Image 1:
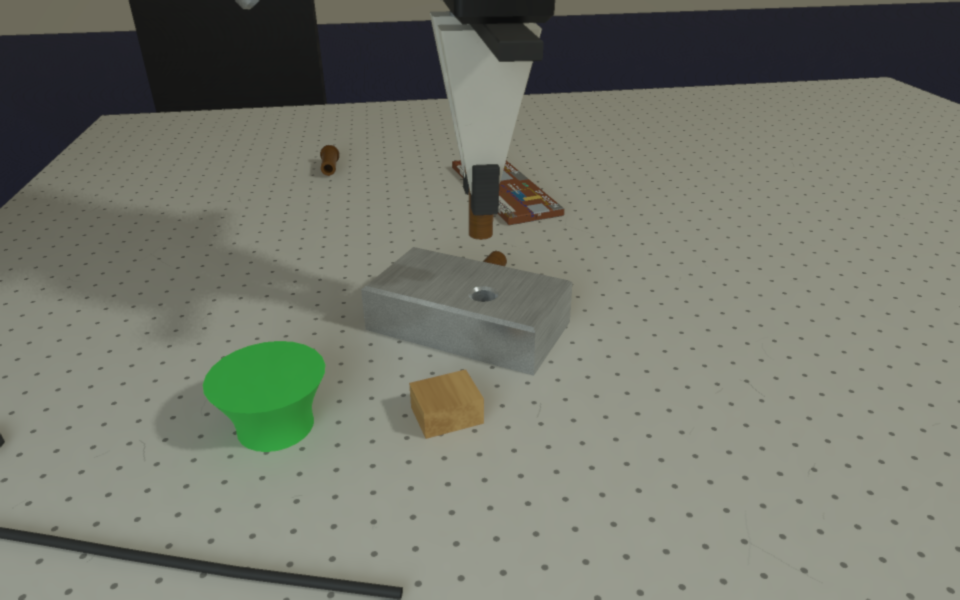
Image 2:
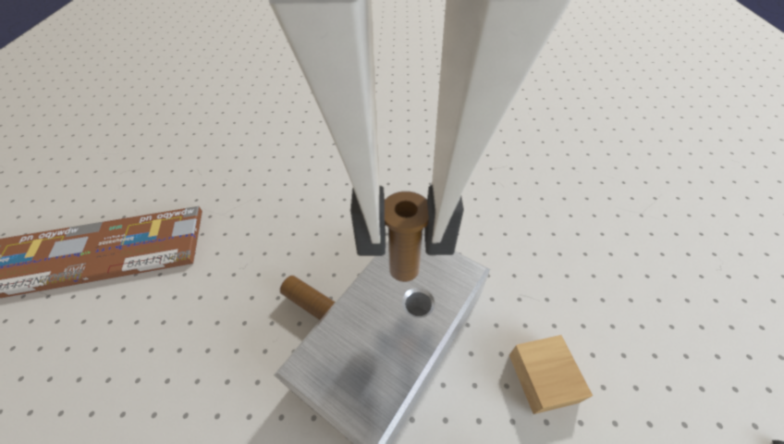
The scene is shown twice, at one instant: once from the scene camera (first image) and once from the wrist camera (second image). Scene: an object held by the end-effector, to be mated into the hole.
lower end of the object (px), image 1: [480, 234]
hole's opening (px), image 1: [483, 294]
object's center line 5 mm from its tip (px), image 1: [480, 223]
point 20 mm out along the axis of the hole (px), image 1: [483, 254]
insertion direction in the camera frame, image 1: [0.01, 0.86, 0.51]
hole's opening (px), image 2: [418, 302]
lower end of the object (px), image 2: [404, 268]
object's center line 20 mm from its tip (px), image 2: [405, 233]
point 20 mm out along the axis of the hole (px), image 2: [420, 278]
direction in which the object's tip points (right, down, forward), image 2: [0.01, 0.63, 0.78]
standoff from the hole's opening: 27 mm
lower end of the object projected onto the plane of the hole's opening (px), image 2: [404, 302]
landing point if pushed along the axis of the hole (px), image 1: [481, 287]

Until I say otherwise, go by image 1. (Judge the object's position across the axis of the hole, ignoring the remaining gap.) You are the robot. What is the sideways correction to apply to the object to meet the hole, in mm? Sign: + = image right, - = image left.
+1 mm

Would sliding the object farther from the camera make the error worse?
Yes

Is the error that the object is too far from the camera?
Yes

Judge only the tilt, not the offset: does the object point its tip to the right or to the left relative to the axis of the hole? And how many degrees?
1° left
